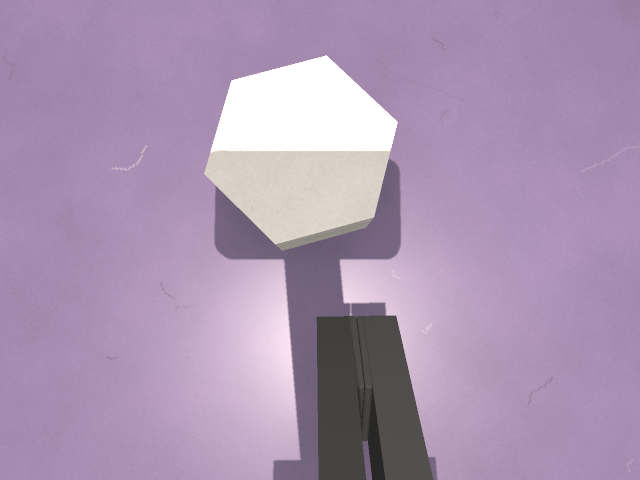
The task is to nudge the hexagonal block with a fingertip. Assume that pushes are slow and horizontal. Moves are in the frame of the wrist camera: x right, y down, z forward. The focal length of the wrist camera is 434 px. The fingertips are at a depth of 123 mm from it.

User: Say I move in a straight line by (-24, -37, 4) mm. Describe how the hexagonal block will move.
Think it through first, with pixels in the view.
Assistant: The push goes from (355, 343) to (272, 213).
In the view, it goes mostly up.
The center of mass is at (302, 159).
The push's line passes left of the center of mass.
Pushing up, left of the center of mass, turns it clockwise.
Answer: It slides, and turns clockwise by about 20° (seen from above).

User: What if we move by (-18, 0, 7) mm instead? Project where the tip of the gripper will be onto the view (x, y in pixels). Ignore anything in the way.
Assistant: (293, 337)

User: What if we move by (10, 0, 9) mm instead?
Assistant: (385, 336)

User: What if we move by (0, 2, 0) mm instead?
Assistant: (355, 348)

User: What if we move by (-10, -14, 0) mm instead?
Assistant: (320, 295)
